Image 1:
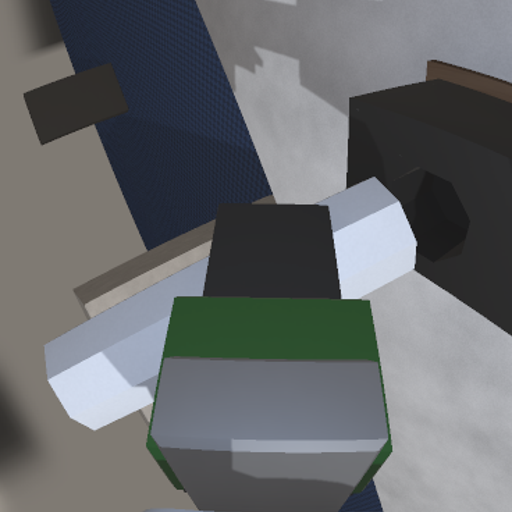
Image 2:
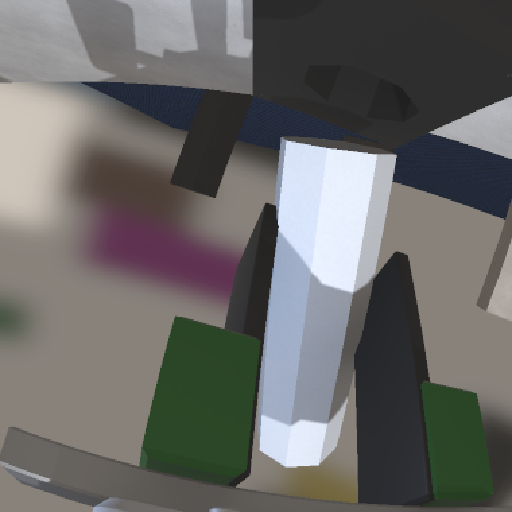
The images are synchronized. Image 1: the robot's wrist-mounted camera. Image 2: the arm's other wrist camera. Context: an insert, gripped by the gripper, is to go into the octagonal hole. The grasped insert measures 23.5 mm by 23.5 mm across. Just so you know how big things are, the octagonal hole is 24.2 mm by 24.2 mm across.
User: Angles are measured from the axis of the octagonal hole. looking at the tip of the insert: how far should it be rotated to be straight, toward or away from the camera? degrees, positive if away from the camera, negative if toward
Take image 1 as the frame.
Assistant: +21°
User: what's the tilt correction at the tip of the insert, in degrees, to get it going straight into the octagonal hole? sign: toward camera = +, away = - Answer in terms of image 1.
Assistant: -21°
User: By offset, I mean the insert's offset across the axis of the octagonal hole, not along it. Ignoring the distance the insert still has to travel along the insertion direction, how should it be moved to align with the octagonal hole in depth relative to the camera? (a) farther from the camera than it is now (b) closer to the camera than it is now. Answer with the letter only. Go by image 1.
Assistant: b
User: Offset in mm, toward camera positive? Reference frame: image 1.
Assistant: -3 mm
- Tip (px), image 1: [387, 223]
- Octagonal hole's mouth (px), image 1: [426, 216]
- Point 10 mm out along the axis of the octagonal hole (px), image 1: [403, 230]
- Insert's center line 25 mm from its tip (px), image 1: [296, 269]
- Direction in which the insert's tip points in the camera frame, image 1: [0.89, -0.45, 0.04]
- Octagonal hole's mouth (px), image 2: [359, 94]
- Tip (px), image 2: [338, 144]
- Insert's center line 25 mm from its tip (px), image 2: [322, 252]
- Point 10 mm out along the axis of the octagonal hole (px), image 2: [344, 136]
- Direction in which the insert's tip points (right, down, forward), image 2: [0.12, -0.89, -0.44]
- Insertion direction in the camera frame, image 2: [0.33, -0.93, -0.13]
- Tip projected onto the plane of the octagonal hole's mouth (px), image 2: [354, 100]
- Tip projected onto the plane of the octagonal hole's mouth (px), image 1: [413, 209]
